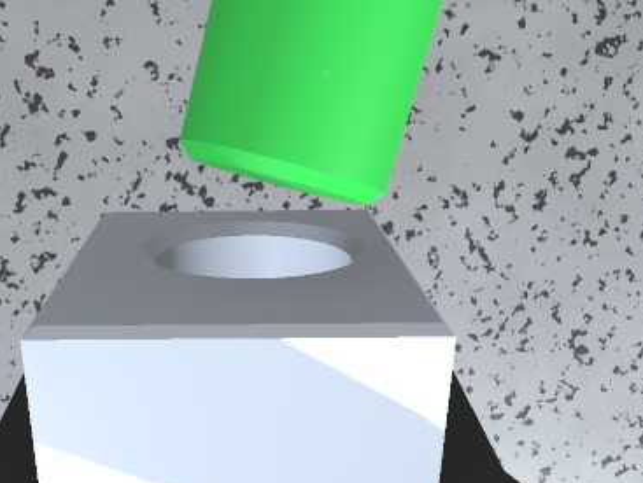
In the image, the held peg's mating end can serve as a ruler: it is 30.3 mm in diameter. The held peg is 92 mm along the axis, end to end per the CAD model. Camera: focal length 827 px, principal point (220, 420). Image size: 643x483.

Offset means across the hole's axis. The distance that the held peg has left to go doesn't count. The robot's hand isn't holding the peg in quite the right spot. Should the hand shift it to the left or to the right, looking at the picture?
It should shift it to the left.
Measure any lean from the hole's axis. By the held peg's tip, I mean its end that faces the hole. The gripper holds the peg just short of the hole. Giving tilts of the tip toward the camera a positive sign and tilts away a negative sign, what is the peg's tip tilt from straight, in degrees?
+12°
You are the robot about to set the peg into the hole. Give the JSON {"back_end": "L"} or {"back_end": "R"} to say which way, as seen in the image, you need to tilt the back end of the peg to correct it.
{"back_end": "L"}
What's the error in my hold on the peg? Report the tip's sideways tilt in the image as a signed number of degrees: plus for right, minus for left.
-15°
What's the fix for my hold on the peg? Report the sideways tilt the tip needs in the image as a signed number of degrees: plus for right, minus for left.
15°
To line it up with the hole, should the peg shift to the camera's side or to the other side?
the other side
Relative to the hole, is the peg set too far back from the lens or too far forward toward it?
Too far forward toward the lens, 6.1 mm.
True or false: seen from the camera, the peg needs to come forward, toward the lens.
False
